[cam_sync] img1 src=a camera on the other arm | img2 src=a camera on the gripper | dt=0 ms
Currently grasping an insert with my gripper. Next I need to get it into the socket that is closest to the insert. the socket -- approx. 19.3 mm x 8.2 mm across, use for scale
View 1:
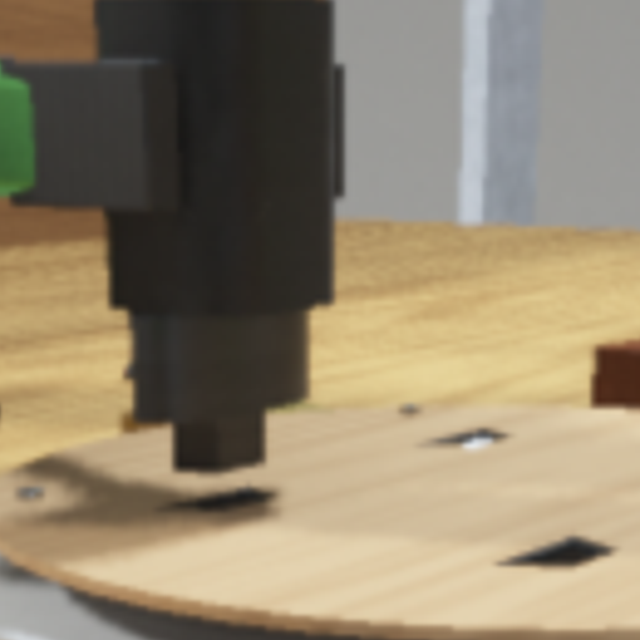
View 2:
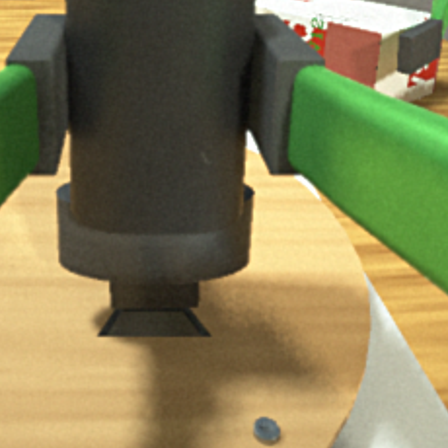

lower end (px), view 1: x=226, y=467
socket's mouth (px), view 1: x=227, y=500
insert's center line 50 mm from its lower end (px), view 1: x=216, y=90
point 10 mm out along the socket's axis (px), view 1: x=225, y=431
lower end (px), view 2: x=153, y=297
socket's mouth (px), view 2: x=153, y=318
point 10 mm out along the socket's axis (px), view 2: x=154, y=274
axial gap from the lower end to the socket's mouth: 0.005 m
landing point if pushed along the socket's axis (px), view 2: x=153, y=318
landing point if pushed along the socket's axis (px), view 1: x=227, y=500
